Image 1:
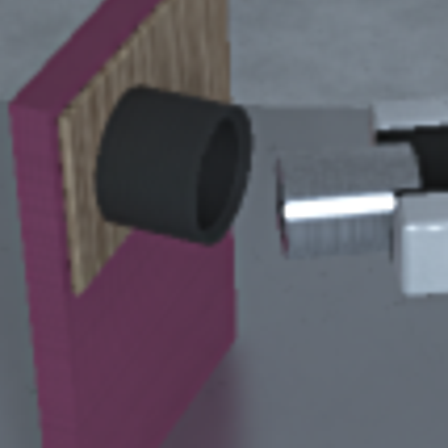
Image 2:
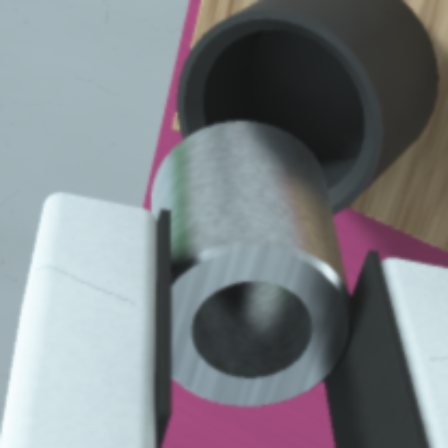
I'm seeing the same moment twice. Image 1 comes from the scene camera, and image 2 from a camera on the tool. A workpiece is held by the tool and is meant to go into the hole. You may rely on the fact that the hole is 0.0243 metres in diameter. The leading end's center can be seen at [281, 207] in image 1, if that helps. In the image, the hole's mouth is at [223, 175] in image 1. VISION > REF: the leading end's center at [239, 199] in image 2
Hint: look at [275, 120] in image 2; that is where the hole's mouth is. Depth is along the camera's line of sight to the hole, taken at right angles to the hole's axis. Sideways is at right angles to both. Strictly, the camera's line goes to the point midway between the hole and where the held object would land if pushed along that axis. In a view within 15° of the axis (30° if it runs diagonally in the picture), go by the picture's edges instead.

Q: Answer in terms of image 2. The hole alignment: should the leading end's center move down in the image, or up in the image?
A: Up

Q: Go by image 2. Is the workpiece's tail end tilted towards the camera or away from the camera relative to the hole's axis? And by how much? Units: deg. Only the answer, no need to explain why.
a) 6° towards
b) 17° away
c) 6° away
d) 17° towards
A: d

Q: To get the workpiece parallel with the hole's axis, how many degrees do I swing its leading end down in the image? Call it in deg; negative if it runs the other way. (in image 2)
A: 25

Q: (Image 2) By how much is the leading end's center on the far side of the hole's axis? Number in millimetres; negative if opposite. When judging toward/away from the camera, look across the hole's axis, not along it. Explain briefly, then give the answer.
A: Image 2: leading end at [239, 199], hole at [275, 120]
Image 1: leading end at [281, 207], hole at [223, 175]
Let g be the gap along the axis, d the offset away from image 2's camera, and s the offset downward in image 2
s ≈ 5.4 mm
In image 2 it looks 9.9 mm out along the axis: 0.52 g + 0.86 d - 0.03 s = 9.9
In image 1 it looks 13.5 mm out along the axis: 0.93 g + 0.03 d + 0.35 s = 13.5
Solving: g = 12.3 mm, d = 4.2 mm
Answer: 4.2
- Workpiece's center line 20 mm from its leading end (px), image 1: [374, 199]
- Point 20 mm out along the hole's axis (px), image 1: [310, 195]
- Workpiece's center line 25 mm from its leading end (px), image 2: [250, 311]
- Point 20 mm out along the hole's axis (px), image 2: [207, 170]
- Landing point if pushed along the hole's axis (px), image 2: [278, 167]
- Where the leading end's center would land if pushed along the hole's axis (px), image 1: [229, 195]
